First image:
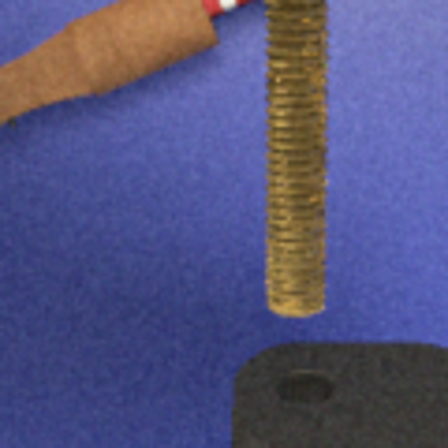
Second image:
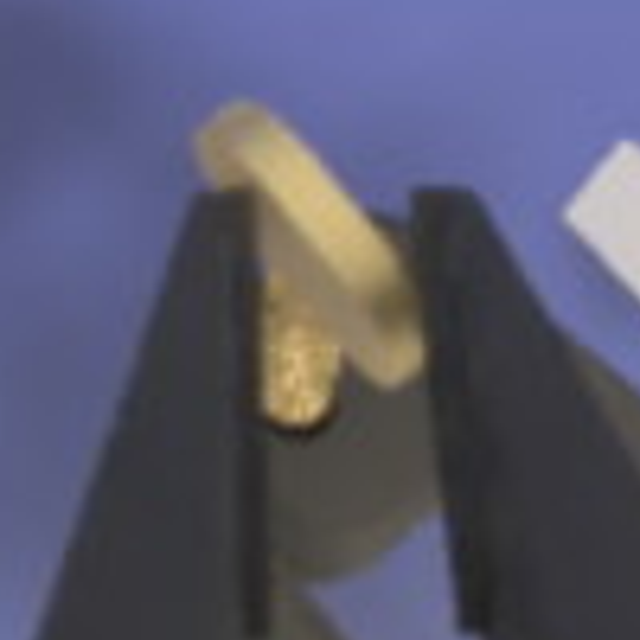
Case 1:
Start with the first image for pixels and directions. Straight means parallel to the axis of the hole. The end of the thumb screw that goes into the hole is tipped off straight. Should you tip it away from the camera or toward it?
away
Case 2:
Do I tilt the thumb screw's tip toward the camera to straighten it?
No.
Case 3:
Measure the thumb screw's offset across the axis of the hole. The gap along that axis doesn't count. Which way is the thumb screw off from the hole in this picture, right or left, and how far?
Left, 1 mm
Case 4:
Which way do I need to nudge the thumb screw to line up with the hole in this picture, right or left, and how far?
Right, 1 mm
